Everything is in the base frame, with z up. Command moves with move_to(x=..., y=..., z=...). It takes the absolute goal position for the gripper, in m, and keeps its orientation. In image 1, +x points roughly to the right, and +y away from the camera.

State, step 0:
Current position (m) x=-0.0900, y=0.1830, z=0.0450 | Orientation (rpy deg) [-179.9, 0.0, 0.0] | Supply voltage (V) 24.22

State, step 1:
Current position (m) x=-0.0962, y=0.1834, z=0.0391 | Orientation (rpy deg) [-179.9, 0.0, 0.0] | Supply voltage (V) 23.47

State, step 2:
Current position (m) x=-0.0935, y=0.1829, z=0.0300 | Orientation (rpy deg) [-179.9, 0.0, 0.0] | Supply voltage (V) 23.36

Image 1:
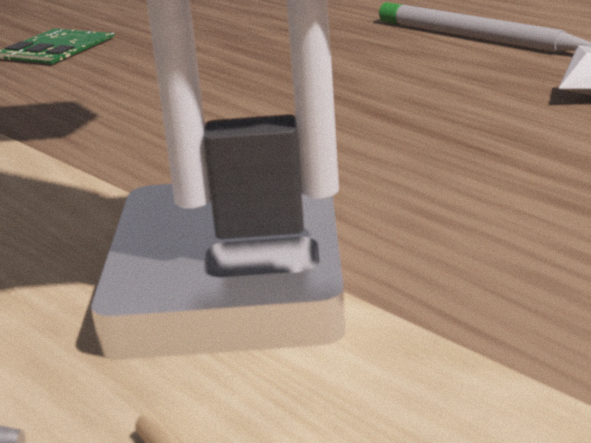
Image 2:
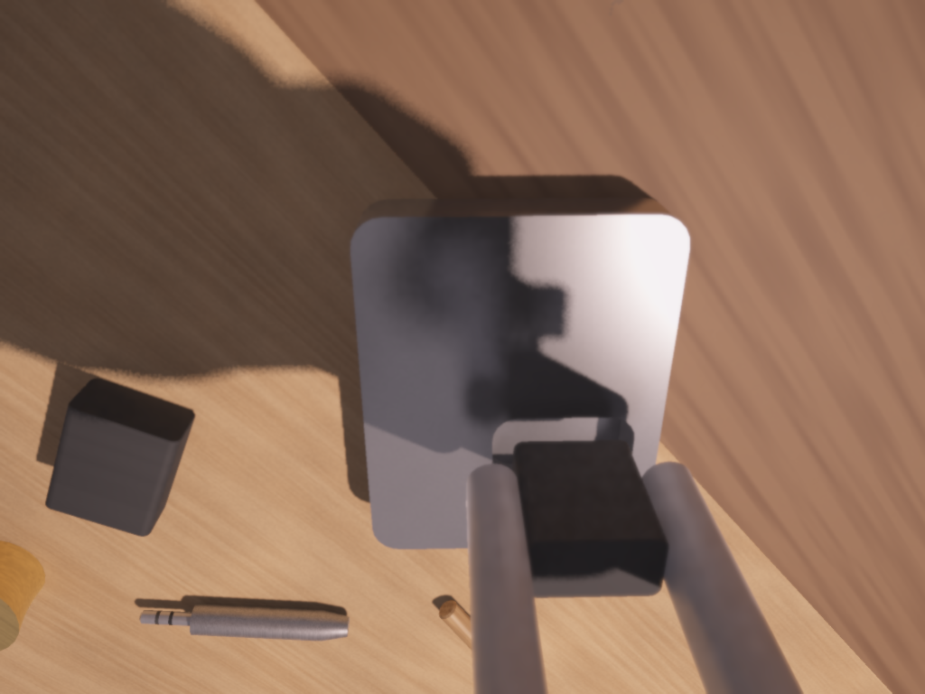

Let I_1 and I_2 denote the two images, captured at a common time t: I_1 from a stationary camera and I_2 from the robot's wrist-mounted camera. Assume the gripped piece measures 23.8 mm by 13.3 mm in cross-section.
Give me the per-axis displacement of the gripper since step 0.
x=-0.0035, y=-0.0001, z=-0.0150

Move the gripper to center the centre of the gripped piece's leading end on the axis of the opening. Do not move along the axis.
move_to(x=-0.0936, y=0.1797, z=0.0300)

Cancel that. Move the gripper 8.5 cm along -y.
move_to(x=-0.0935, y=0.0979, z=0.0300)
